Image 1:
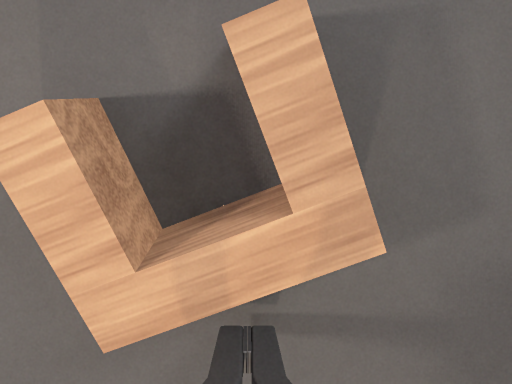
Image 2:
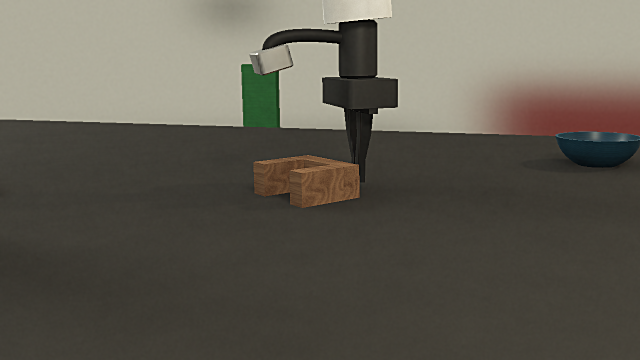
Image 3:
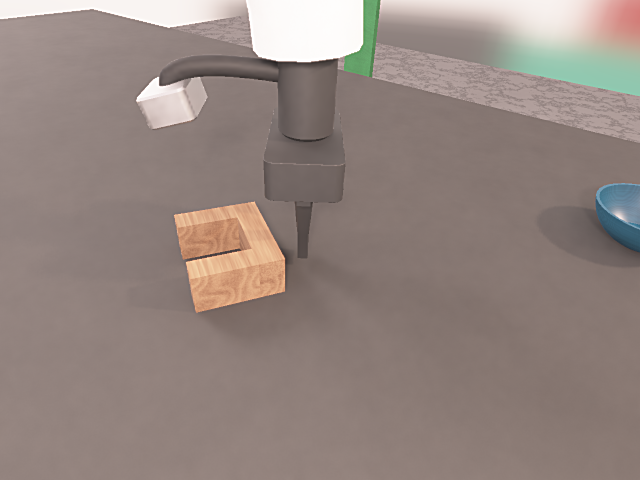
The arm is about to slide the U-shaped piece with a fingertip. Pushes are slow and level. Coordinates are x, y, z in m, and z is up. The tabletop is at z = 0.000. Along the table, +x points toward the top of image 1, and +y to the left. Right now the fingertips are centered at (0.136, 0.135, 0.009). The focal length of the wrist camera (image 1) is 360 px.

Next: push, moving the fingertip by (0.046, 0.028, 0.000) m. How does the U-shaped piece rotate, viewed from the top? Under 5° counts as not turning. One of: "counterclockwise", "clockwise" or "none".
clockwise
